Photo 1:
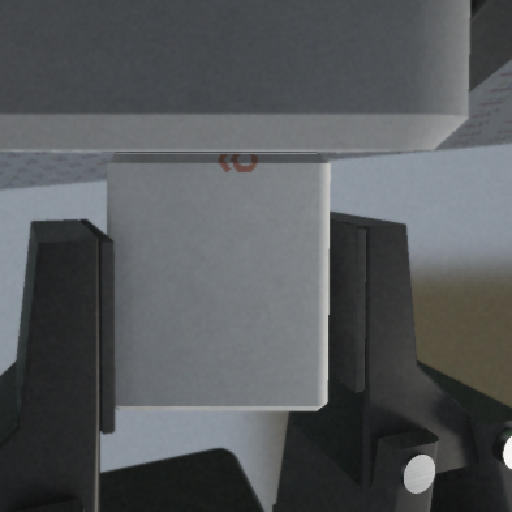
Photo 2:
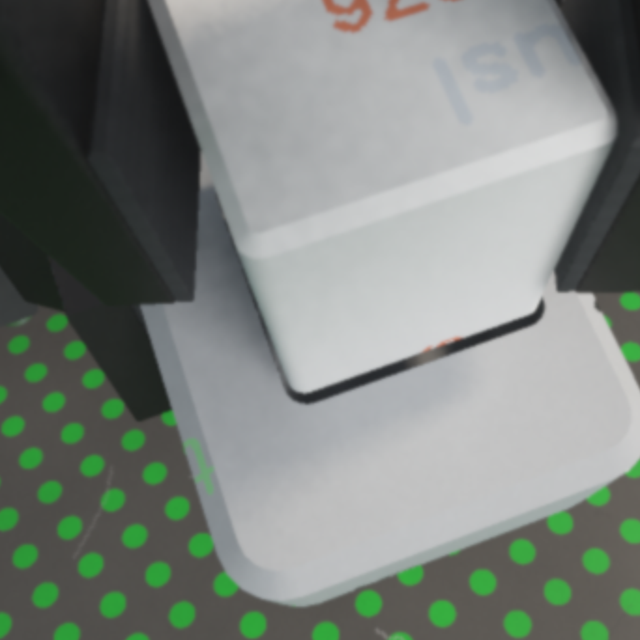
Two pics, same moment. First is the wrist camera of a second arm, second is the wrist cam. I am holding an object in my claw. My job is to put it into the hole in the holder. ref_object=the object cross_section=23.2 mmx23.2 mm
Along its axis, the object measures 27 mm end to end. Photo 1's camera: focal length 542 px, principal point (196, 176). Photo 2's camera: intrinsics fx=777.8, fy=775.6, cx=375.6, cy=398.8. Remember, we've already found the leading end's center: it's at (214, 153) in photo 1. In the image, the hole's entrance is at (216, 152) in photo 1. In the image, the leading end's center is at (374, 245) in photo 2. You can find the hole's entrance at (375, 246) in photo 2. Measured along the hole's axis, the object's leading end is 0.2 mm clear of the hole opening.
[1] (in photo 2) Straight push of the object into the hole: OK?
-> Yes. It's lined up and straight, so slide it straight in.
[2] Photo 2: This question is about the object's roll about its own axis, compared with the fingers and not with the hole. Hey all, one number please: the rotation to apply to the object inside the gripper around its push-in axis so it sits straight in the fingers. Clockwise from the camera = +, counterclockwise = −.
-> 19°
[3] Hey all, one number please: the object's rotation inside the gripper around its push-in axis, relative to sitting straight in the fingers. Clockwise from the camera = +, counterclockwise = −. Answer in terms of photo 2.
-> -19°
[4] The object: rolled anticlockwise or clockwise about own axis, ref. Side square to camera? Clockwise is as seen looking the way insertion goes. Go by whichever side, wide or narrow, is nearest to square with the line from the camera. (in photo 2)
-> Anticlockwise
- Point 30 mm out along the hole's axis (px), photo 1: (215, 393)
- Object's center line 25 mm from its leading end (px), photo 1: (214, 355)
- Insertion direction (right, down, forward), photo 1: [0.00, -1.00, -0.04]
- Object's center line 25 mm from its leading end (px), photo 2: (369, 51)
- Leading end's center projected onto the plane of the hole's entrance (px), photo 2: (374, 246)
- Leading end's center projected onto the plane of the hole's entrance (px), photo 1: (214, 152)
